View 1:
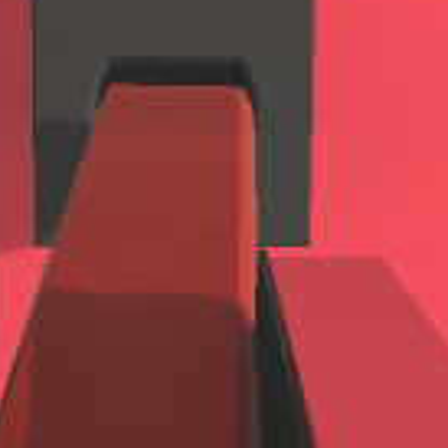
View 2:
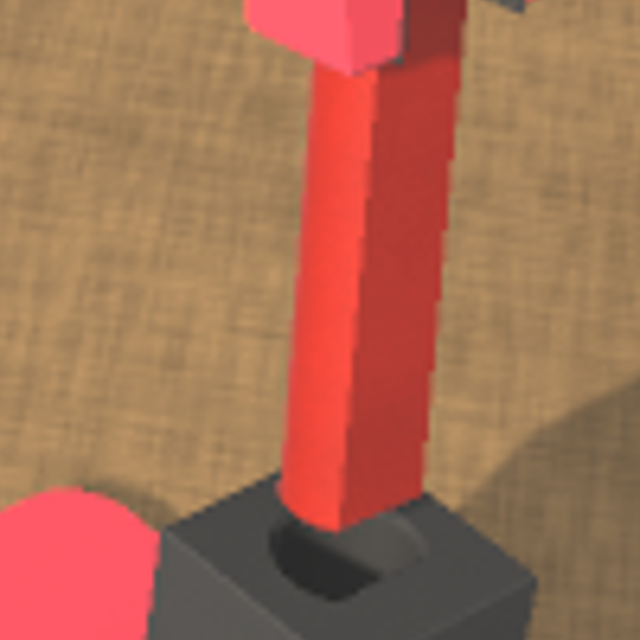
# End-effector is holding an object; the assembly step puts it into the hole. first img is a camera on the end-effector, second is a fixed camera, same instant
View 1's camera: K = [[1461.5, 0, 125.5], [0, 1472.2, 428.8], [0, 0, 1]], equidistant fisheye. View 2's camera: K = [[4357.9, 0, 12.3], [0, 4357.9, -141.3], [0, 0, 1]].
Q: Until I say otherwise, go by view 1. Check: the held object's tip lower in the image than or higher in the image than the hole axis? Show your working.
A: Tip at [176, 125], hole at [173, 109]
Gap along the axis ≈ 6.0 mm
Pushed straight in, it lands at [174, 118]
Its miss has a component of 9.0 px toward the bottom of the picture
Scale that way ≈ 9.53 px/mm
Offset = 9.0 / 9.53 = 0.9 mm
Answer: Lower
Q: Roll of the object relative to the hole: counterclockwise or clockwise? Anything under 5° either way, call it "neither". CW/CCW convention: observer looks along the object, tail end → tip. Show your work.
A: Across its tip, its midline runs from [109, 124] to [243, 127]
Matched to the hole, that would run from [109, 124] to [243, 127]
So it's rolled about 0°
Answer: neither
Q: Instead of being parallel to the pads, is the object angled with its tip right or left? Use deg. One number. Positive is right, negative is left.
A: 5
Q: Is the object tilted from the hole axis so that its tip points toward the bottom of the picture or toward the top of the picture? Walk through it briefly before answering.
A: Tip at [176, 125]
50 mm back along its center line: [144, 331]
If it were straight, that would be at [204, 218]
The difference has a component of 115.5 px toward the bottom of the picture
At about 14.45 px/mm, that's 115.5 / 14.45 = 8.0 mm
Its tail end leans asin(8.0 / 50) = 9° that way, so its tip points toward the top of the picture
Answer: Up
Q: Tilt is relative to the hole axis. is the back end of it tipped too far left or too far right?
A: left
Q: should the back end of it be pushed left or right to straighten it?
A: right
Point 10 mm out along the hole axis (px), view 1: [177, 121]
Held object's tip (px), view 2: [350, 503]
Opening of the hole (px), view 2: [349, 550]
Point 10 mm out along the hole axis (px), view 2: [361, 479]
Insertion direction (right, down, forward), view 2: [-0.09, 0.85, 0.52]
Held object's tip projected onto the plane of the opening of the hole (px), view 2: [343, 546]
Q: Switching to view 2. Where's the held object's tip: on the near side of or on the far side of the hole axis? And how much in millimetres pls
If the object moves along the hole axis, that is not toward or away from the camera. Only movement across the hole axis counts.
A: Far side, 0.6 mm
